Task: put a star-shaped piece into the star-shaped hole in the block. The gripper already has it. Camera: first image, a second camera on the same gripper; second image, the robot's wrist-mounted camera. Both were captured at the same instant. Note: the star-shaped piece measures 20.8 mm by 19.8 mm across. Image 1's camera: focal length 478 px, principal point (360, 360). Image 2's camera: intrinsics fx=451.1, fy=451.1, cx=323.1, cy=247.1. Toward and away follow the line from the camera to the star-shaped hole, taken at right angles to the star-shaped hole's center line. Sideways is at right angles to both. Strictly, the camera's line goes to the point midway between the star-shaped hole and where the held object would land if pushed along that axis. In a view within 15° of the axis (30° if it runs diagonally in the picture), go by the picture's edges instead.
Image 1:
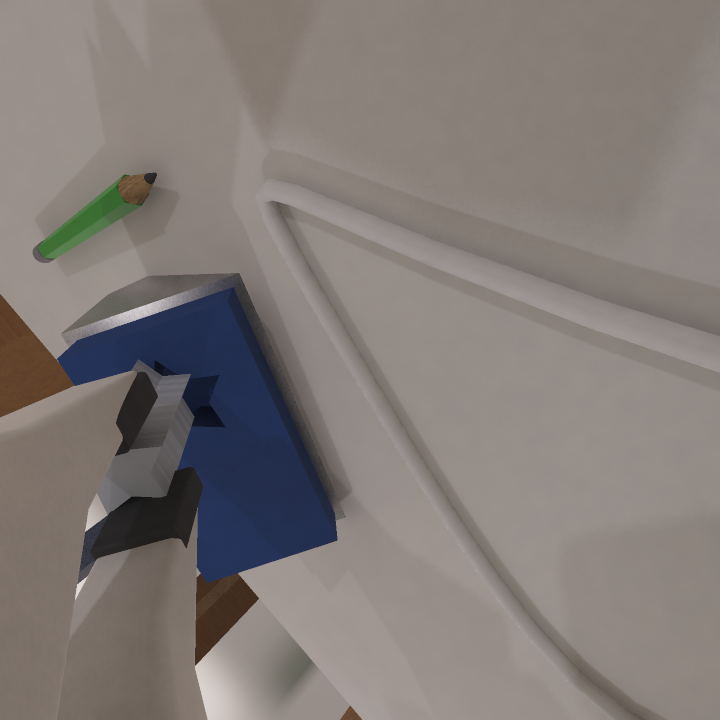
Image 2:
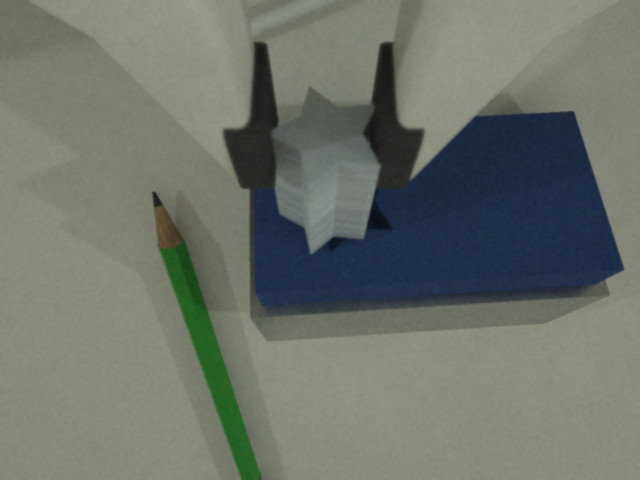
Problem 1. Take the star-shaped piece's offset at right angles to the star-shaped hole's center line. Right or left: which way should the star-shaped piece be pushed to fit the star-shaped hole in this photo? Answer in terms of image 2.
It should be pushed to the right.
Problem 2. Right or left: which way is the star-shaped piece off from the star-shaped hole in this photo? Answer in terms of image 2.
It's off to the left.
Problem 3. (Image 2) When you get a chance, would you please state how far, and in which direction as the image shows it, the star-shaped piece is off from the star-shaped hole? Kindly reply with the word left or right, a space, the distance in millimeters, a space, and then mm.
left 4 mm
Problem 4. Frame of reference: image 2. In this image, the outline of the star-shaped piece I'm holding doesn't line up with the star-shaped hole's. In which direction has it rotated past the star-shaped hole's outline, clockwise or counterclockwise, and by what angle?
Clockwise, 4°.
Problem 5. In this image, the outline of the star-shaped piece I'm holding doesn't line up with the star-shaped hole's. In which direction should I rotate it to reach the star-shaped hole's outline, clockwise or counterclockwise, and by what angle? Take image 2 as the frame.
Counterclockwise, 4°.
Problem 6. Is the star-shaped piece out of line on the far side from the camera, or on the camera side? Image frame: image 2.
On the camera side, 4 mm.
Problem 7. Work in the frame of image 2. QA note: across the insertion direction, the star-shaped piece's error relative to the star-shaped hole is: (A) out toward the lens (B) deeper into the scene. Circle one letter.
A
